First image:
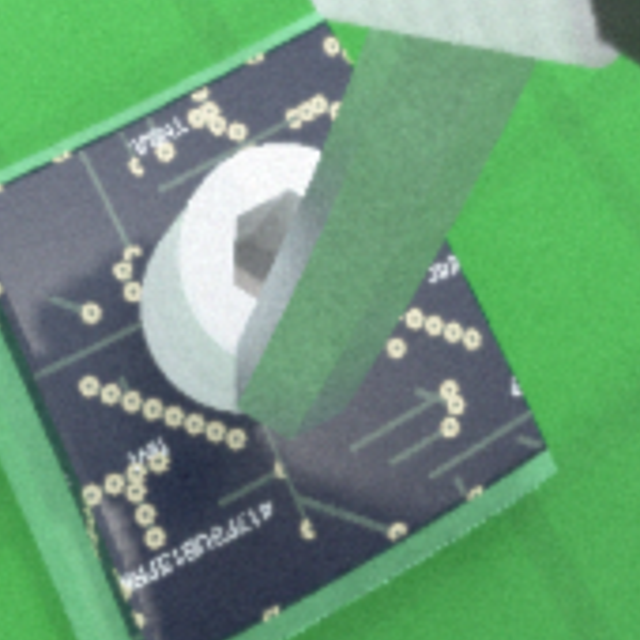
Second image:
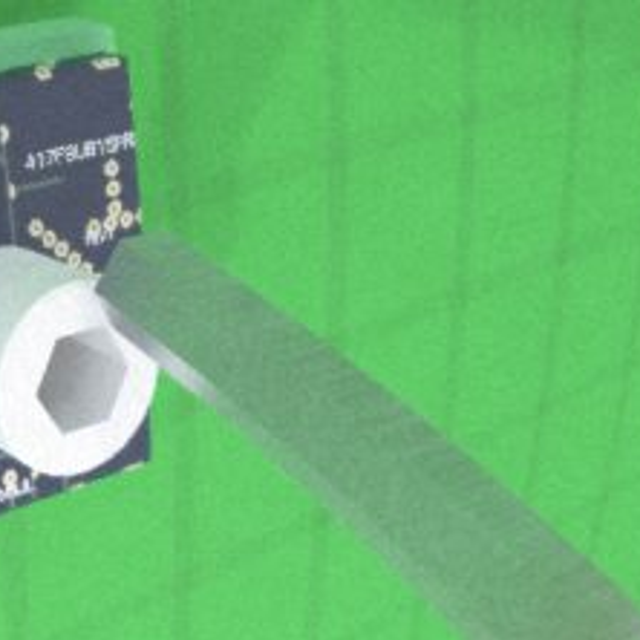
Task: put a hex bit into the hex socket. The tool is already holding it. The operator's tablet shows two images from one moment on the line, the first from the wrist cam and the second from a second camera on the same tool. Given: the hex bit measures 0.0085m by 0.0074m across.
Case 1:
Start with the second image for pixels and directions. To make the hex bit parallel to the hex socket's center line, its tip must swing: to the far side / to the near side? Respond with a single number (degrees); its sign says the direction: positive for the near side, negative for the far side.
-4
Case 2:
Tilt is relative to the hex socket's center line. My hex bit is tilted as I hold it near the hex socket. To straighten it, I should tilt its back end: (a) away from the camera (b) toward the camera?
b
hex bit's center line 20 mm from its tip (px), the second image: x=319, y=418
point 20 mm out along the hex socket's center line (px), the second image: x=268, y=478
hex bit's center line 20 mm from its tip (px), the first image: x=373, y=216
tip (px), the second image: x=135, y=276
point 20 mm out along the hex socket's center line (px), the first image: x=391, y=137
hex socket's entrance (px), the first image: x=288, y=253
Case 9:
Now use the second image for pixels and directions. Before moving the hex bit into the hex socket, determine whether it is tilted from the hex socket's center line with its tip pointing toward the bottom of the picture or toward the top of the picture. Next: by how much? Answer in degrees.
up, 11°
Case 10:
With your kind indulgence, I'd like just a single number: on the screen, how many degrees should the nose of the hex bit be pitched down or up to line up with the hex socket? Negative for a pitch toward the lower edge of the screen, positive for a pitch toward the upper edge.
-11°
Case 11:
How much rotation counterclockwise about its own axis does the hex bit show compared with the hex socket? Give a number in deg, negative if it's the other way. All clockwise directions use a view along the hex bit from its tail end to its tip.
0
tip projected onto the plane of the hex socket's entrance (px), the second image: x=124, y=272
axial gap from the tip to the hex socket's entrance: 1 mm
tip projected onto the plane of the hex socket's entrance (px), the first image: x=282, y=386
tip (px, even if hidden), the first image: x=288, y=381
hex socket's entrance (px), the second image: x=83, y=380
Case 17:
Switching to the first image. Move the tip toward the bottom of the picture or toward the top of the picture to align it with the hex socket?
up
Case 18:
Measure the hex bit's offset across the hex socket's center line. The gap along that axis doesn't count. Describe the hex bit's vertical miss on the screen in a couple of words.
Too far down
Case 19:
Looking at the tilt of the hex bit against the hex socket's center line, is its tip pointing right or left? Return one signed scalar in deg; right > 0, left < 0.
+1
